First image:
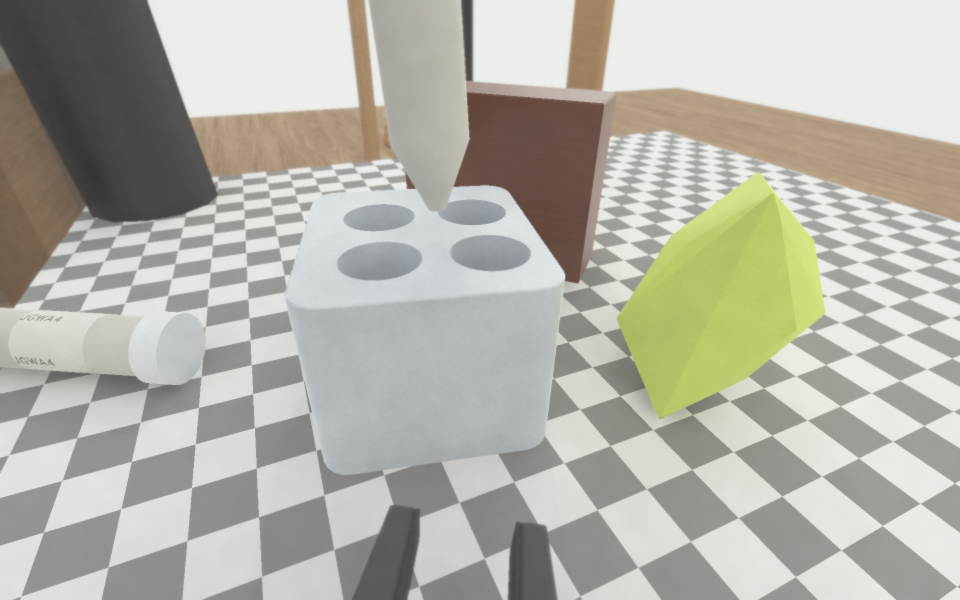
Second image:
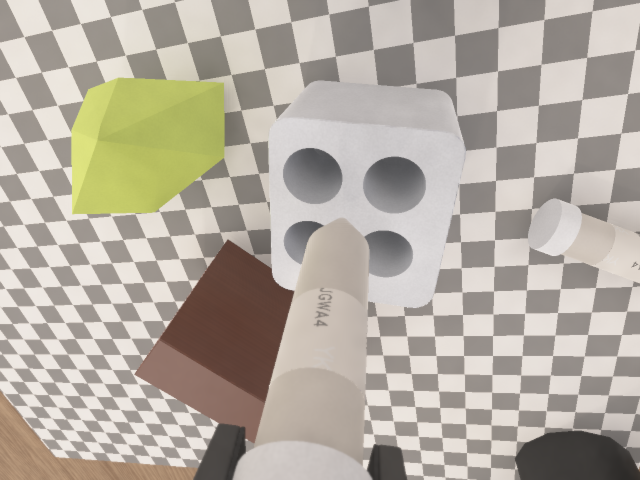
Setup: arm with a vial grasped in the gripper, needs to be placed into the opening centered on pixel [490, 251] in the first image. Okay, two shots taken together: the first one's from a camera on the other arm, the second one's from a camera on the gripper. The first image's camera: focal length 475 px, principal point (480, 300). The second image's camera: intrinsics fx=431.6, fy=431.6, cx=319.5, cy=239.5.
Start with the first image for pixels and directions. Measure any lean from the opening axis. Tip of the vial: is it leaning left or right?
Right.
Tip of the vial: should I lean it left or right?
Left.
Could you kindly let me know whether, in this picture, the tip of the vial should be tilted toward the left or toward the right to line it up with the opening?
The tip should be tilted toward the left.
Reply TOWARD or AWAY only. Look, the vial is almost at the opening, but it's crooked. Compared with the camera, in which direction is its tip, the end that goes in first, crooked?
AWAY
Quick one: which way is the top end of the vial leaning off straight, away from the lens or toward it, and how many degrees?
Toward the lens, 2°
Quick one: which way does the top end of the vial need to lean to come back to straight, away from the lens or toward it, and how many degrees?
Away from the lens, 2°
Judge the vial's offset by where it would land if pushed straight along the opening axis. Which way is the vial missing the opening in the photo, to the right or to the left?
It's missing it to the left.
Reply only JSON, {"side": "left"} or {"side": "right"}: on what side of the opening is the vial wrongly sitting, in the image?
{"side": "left"}
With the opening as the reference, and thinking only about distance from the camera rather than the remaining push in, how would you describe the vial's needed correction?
Closer to the camera
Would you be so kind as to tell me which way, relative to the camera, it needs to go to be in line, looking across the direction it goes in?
Toward the camera
